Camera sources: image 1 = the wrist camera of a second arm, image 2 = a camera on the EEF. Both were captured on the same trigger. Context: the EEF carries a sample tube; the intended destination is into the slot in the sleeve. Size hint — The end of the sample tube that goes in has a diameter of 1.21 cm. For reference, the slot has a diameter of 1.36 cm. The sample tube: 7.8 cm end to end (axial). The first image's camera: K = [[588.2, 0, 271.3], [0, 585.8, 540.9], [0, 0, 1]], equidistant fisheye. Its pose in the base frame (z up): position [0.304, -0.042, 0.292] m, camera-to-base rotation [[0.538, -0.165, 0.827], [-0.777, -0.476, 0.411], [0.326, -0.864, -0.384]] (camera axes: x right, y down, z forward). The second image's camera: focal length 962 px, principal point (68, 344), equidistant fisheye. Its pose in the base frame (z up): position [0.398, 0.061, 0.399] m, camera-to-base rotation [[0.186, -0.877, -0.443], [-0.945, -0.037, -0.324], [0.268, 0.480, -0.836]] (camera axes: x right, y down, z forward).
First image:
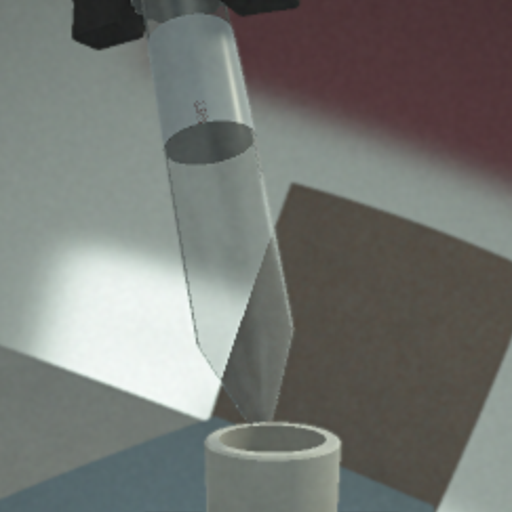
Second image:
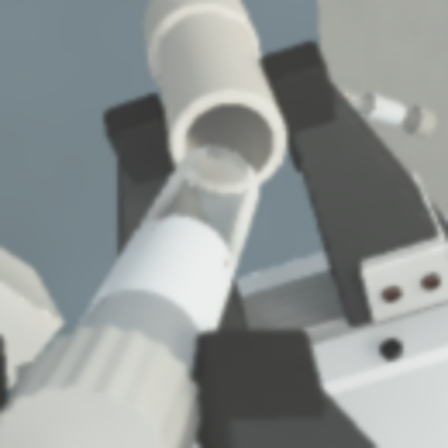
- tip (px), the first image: (260, 422)
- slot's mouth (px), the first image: (272, 437)
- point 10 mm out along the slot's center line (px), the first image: (273, 359)
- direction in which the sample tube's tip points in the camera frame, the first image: [0.17, 0.97, 0.18]
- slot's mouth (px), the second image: (229, 144)
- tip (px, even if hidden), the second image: (225, 165)
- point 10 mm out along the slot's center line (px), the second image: (237, 176)
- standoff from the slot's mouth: 2.4 mm
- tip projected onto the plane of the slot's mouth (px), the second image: (223, 158)
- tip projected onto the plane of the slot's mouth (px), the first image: (260, 441)
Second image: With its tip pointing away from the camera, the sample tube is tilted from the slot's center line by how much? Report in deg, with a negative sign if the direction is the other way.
13.8
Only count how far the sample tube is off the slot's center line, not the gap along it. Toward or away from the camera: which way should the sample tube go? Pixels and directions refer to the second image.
Toward the camera
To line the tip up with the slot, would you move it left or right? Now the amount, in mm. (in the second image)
right, 1.3 mm
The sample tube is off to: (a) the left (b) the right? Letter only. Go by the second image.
a
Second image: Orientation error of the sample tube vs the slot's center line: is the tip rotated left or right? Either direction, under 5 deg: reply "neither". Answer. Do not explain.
right
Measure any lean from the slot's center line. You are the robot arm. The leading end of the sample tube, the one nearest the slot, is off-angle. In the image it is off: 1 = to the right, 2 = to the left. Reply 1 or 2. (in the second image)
1
